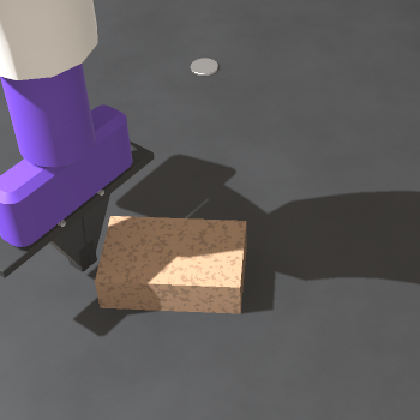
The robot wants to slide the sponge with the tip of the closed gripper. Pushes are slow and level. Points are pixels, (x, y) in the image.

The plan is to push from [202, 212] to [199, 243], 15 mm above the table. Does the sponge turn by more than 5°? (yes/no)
yes

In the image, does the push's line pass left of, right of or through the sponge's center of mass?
Right of it

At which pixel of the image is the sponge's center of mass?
[174, 263]
